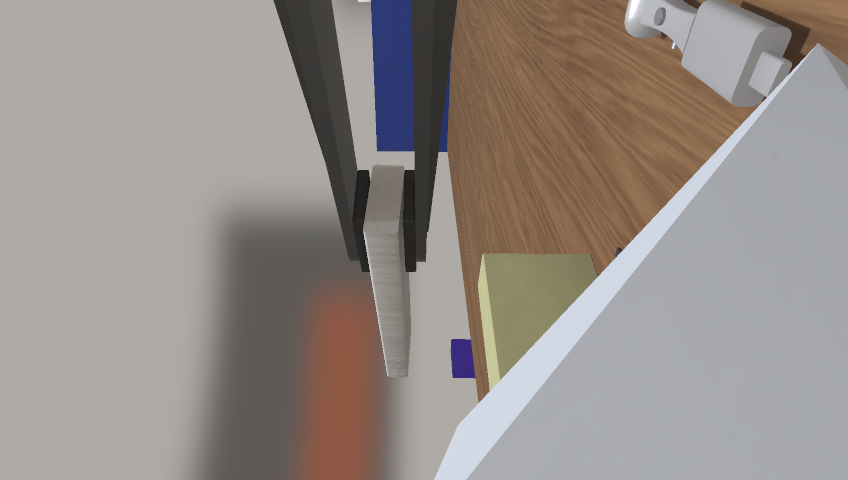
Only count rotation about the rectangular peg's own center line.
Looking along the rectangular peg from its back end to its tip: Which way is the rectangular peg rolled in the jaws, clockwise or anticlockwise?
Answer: Clockwise

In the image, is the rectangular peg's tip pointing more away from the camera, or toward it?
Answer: Away
